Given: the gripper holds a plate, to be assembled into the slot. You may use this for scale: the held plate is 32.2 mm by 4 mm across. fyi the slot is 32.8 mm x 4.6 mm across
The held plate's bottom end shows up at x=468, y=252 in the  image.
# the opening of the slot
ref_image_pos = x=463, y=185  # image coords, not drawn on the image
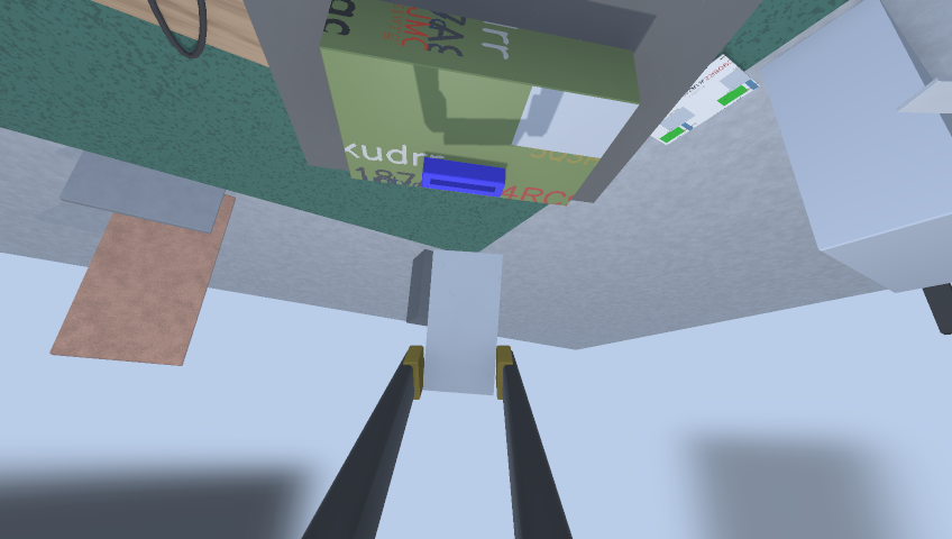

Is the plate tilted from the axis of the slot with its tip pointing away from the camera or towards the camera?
Towards
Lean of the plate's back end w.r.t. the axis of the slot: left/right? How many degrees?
Left, 0.8°
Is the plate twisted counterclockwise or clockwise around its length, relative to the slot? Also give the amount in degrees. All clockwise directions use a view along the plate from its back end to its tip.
Counterclockwise, 10.3°
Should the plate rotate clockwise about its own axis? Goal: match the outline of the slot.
Yes
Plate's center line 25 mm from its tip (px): x=464, y=305
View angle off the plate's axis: 82.8°
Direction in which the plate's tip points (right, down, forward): [0.07, -1.00, 0.07]
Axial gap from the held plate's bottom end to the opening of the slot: 36 mm
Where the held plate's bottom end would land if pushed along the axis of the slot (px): x=471, y=186
